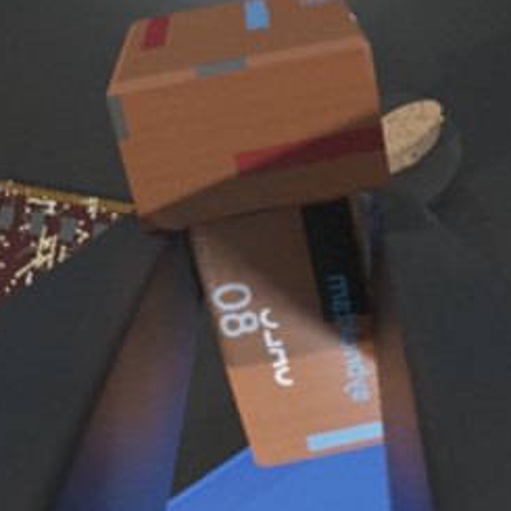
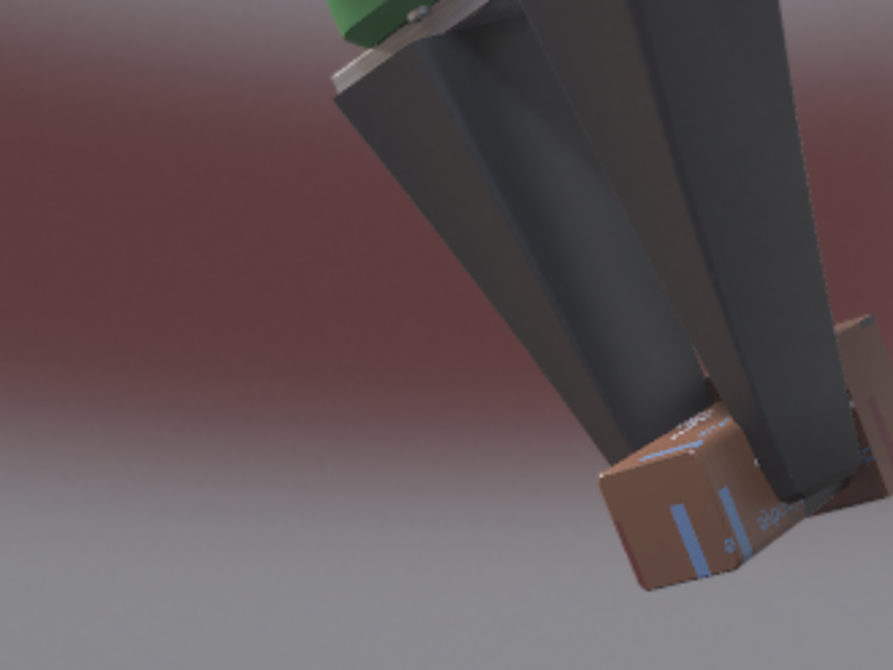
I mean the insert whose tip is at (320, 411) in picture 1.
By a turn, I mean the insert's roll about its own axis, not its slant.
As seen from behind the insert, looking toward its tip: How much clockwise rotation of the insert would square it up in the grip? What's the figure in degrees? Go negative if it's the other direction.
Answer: 6
